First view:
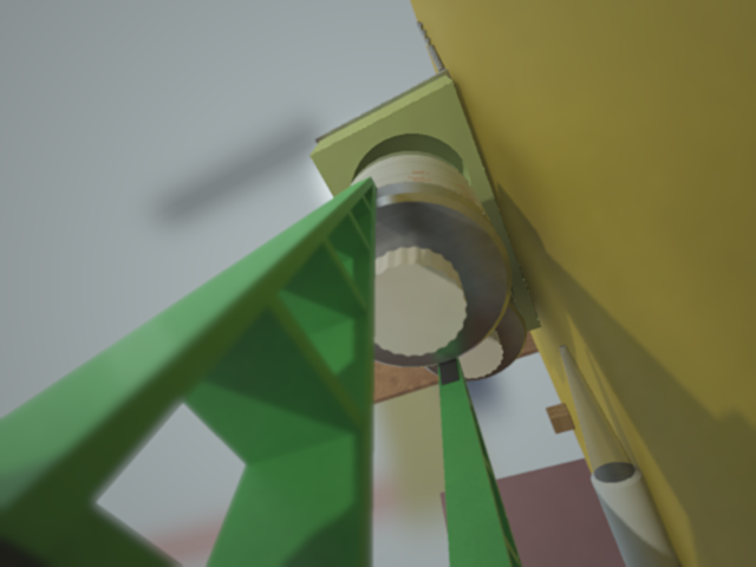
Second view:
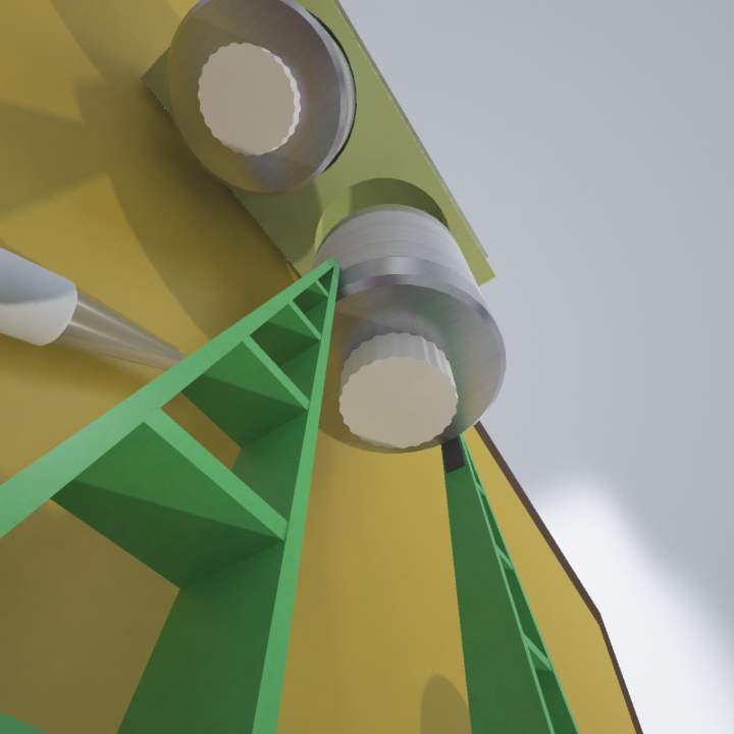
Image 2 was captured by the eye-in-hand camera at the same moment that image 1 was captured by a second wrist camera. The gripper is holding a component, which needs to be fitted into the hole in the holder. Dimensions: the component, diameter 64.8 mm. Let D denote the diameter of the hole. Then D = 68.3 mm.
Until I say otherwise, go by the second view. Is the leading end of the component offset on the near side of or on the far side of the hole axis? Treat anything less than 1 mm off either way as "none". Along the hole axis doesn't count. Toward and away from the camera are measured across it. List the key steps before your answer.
The second view: leading end at (387, 280), hole at (382, 250)
The first view: leading end at (408, 219), hole at (410, 196)
Let g be the gap along the axis, d the offset away from the second view's camera, and s the offset to the right in the second view
s ≈ 2.0 mm
In the second view it looks 12.3 mm out along the axis: 0.29 g + 0.96 d - 0.01 s = 12.3
In the first view it looks 10.8 mm out along the axis: 0.33 g - 0.92 d - 0.22 s = 10.8
Solving: g = 37.9 mm, d = 1.4 mm
So: Far side
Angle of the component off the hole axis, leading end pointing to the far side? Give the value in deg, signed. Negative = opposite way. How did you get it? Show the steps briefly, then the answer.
Leading end at (387, 280)
50 mm back along its center line: (392, 340)
If it were straight, that would be at (389, 333)
The difference has a component of 7.4 px to the far side
At about 2.65 px/mm, that's 7.4 / 2.65 = 2.8 mm
Its rear end leans asin(2.8 / 50) = 3° that way, so its leading end points to the near side
So: -3
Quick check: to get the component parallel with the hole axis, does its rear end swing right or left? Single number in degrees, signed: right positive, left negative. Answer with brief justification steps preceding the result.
Leading end at (387, 280)
50 mm back along its center line: (392, 340)
If it were straight, that would be at (389, 333)
The difference has a component of 3.4 px right
At about 2.99 px/mm, that's 3.4 / 2.99 = 1.1 mm
Its rear end leans asin(1.1 / 50) = 1° that way, so its leading end points left
So: -1
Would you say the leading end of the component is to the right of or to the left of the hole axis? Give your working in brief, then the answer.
Leading end at (387, 280), hole at (382, 250)
Gap along the axis ≈ 38.5 mm
Pushed straight in, it lands at (386, 253)
Its miss has a component of 4.0 px right
Scale that way ≈ 2.0 px/mm
Offset = 4.0 / 2.0 = 2.0 mm
So: Right
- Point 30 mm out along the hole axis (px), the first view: (412, 216)
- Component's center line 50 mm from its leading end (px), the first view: (410, 263)
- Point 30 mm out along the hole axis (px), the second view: (382, 270)
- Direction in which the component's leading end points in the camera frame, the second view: [0.02, -0.56, 0.83]
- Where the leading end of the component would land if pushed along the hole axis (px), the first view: (407, 193)
